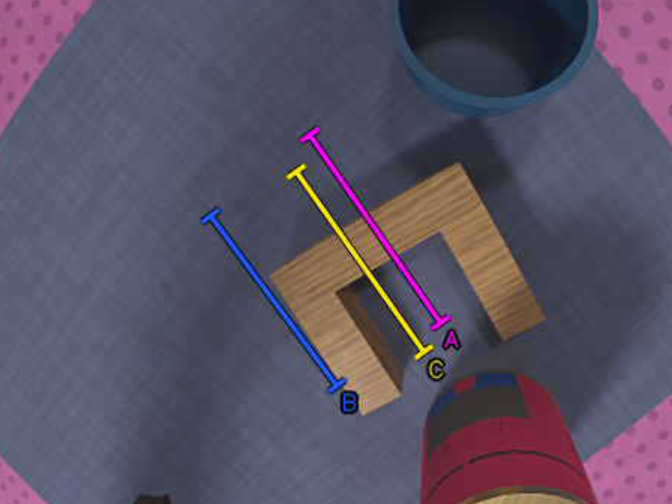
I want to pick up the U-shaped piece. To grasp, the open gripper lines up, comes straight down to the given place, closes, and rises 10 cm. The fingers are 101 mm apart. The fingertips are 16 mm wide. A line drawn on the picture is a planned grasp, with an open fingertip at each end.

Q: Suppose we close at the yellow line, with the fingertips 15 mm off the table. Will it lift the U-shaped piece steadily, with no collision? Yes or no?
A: Yes
